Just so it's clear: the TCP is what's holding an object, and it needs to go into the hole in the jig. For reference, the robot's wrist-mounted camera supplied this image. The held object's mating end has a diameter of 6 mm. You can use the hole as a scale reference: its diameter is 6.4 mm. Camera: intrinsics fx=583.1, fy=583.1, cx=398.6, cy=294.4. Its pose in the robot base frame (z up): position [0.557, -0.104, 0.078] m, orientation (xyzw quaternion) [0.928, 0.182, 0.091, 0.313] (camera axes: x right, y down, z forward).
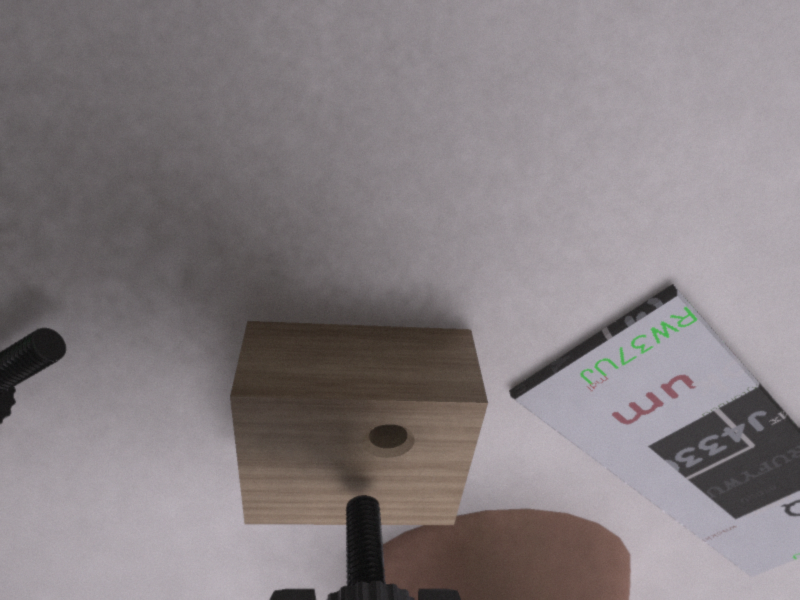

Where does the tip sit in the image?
(362, 505)
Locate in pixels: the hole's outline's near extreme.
(388, 428)
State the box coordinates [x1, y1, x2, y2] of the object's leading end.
[346, 494, 379, 516]
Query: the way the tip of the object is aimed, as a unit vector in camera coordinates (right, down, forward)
[-0.09, -0.51, 0.85]
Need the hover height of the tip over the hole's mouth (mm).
3.4
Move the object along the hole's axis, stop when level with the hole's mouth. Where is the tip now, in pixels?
(362, 488)
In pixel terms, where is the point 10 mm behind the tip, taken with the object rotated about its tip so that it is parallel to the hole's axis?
(363, 562)
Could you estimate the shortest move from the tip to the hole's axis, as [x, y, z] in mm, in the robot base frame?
[-0.7, 13.5, 0.0]
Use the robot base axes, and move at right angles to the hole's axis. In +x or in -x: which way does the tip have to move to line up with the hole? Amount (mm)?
0.7 mm -x
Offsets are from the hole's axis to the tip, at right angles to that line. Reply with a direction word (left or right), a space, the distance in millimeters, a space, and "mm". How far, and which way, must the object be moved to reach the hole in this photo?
right 4.6 mm
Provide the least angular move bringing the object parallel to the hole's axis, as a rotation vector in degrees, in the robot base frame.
[7, 1, 0]
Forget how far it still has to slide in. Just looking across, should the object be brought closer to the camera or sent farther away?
closer
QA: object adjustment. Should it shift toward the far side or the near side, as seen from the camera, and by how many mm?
Near side, 12.7 mm
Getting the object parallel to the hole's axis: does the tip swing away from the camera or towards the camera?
Towards
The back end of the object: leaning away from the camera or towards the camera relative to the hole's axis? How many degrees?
7 degrees towards
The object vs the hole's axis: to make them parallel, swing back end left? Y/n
Yes
